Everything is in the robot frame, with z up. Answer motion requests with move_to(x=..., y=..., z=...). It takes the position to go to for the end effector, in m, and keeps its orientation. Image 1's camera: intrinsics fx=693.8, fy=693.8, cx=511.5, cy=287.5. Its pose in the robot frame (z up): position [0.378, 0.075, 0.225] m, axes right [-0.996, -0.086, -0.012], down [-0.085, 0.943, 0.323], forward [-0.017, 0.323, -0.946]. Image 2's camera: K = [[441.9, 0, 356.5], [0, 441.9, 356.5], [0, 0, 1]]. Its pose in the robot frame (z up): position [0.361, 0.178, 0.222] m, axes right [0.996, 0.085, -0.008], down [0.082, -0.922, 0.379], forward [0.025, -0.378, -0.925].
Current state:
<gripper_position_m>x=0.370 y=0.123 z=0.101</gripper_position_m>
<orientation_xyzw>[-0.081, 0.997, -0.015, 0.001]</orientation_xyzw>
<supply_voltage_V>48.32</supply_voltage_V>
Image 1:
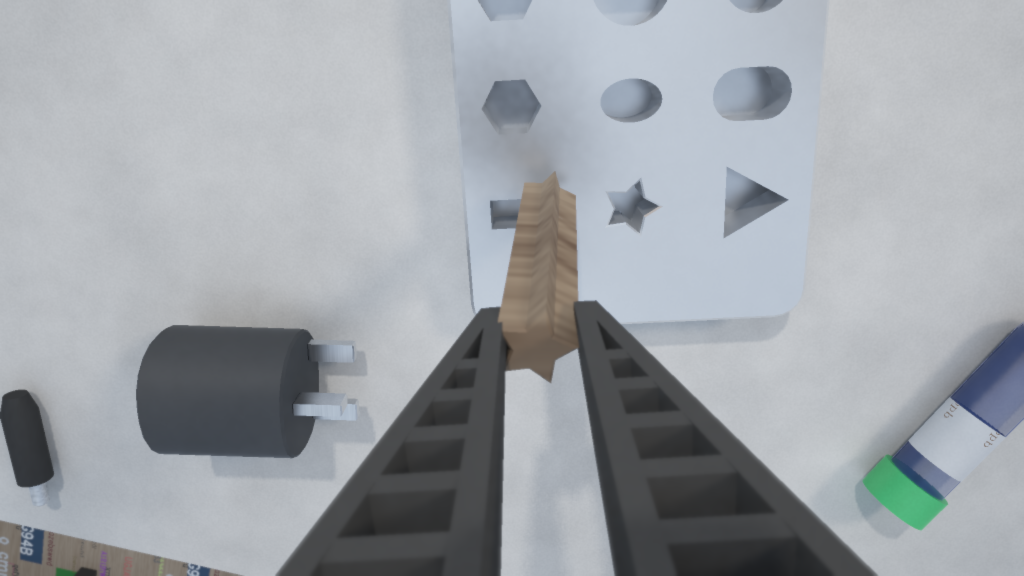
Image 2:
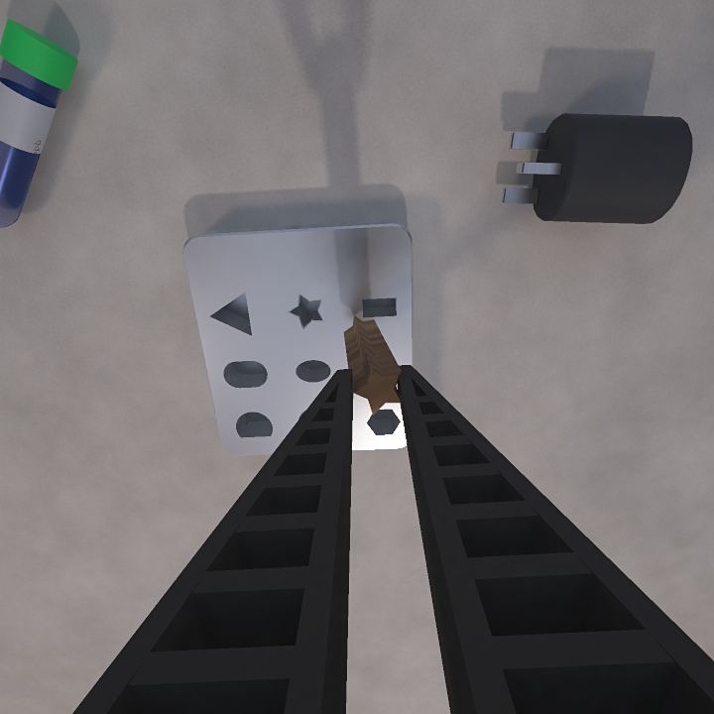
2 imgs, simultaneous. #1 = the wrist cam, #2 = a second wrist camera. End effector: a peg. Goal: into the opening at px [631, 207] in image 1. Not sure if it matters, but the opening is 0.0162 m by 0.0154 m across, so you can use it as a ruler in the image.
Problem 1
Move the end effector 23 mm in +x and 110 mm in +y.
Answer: move_to(x=0.393, y=0.233, z=0.101)
